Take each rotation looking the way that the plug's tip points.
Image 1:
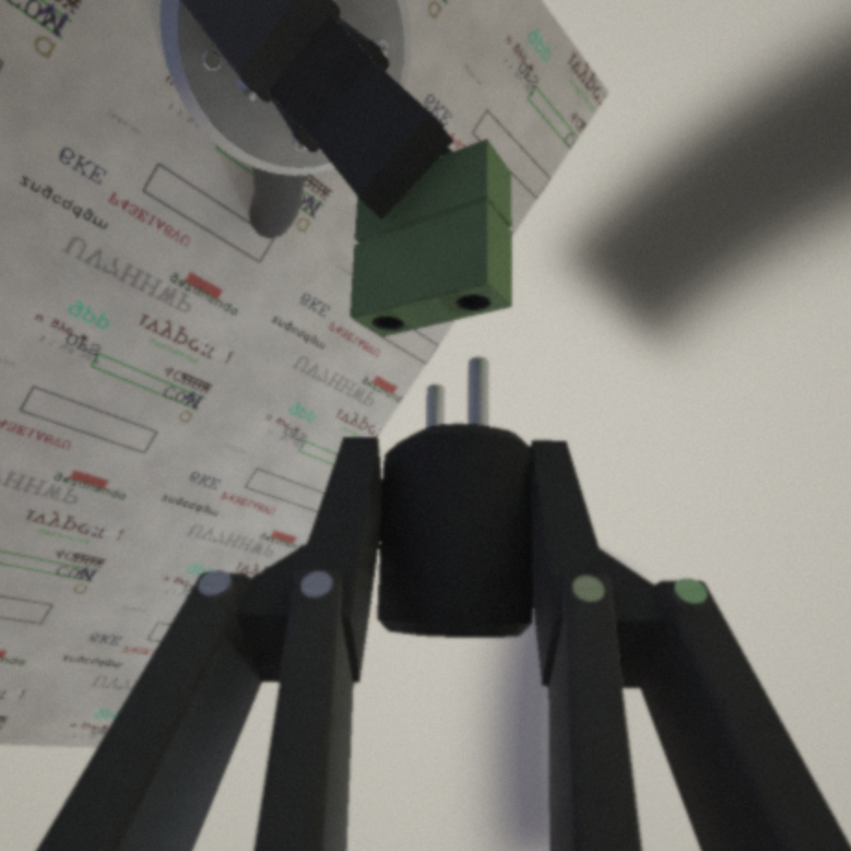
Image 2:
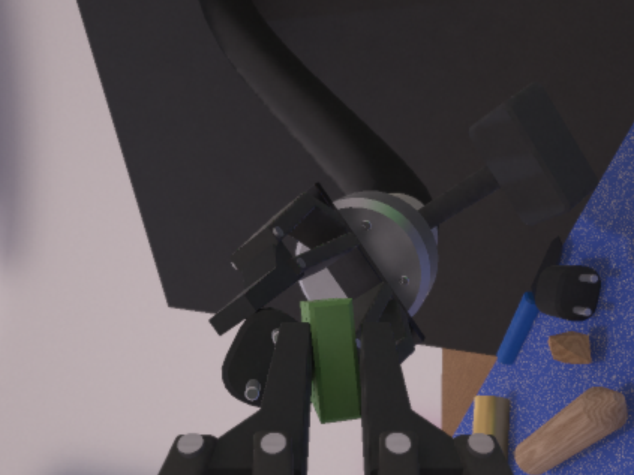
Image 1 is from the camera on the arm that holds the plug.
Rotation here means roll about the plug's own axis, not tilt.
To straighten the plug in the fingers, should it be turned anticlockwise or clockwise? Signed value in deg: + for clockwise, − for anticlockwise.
-28

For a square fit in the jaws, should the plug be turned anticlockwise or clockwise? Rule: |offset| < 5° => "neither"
Anticlockwise
